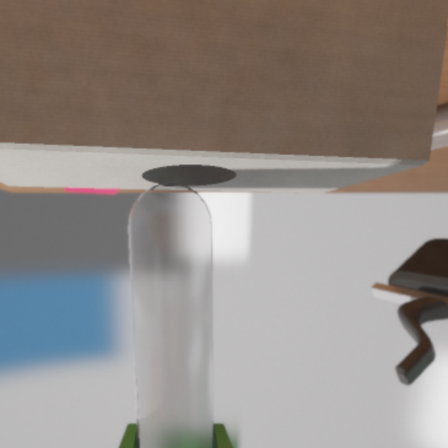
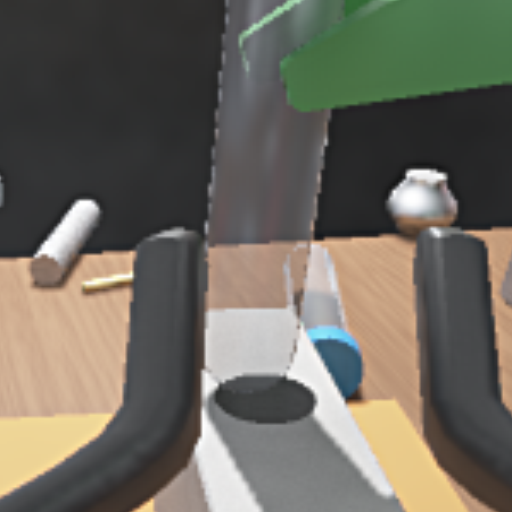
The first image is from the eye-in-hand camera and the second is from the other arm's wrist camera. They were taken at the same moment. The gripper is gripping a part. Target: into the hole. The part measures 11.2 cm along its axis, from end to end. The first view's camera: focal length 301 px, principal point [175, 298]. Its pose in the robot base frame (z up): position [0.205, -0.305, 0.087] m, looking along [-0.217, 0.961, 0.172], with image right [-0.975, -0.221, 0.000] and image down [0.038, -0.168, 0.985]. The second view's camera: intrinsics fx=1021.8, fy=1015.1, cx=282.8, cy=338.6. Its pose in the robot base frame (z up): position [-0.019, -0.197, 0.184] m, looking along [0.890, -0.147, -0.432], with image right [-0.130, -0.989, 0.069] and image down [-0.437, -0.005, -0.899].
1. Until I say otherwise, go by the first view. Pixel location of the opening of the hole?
[188, 176]
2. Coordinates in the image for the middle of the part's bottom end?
[169, 184]
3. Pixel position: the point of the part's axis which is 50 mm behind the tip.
[173, 364]
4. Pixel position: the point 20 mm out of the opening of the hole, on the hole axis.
[188, 256]
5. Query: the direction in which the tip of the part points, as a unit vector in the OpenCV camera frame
[-0.02, -0.99, -0.13]
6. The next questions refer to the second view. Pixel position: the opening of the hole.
[265, 397]
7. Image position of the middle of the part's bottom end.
[242, 385]
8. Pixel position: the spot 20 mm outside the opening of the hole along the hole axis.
[271, 319]
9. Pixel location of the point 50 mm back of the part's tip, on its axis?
[265, 180]
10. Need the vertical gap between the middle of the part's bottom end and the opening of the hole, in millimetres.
1 mm
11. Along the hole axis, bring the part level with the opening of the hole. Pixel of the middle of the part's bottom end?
[241, 389]
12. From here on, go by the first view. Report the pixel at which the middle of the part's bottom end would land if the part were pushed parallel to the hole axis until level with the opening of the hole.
[169, 180]
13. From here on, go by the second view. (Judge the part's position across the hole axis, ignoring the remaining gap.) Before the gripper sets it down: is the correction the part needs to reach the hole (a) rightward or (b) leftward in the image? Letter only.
a
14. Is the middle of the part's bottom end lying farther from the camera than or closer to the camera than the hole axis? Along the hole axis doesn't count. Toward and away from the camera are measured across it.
farther
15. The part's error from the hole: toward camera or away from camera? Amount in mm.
Away from camera, 3 mm.
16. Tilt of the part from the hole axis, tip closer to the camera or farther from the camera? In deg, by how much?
0°
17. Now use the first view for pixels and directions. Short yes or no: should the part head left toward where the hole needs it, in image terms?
No
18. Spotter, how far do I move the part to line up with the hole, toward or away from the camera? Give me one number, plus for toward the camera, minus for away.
+4 mm
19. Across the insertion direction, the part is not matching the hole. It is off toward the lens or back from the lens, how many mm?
Back from the lens, 4 mm.
